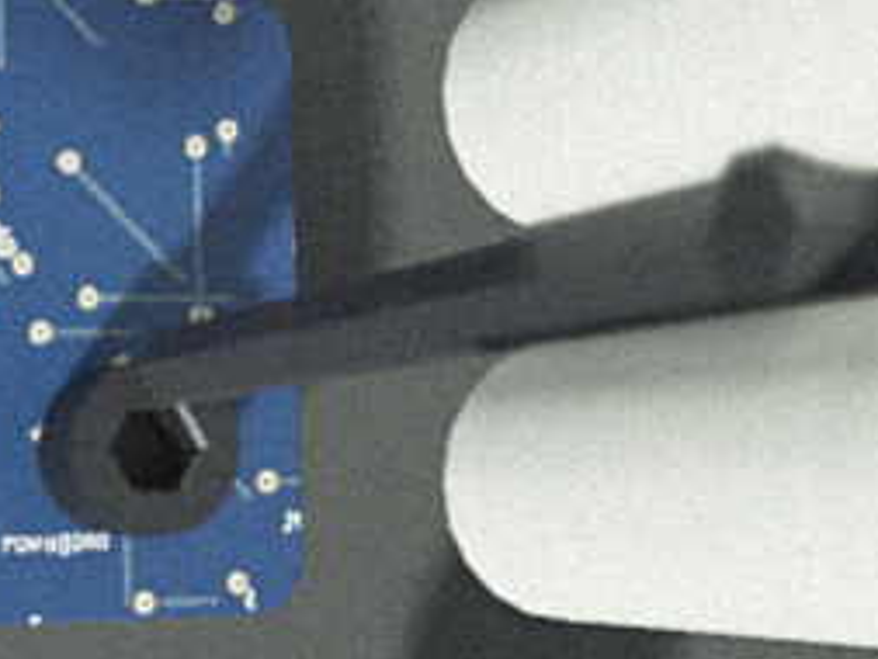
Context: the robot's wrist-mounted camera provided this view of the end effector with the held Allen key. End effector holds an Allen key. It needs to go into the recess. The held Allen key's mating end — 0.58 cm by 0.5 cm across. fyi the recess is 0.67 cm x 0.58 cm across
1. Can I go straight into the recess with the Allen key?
Not yet. Shift the Allen key 5.5 mm toward the bottom of the picture and 1.8 mm toward the viewer. Then push it straight in.

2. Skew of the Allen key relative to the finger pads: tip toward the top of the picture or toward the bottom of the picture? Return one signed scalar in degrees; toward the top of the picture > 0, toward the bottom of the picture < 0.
-0.8
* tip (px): (173, 366)
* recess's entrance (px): (157, 447)
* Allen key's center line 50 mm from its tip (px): (571, 284)

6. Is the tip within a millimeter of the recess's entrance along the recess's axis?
yes
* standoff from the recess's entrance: 0.2 mm
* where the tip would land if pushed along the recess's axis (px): (172, 366)
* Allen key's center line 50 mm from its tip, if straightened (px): (572, 297)
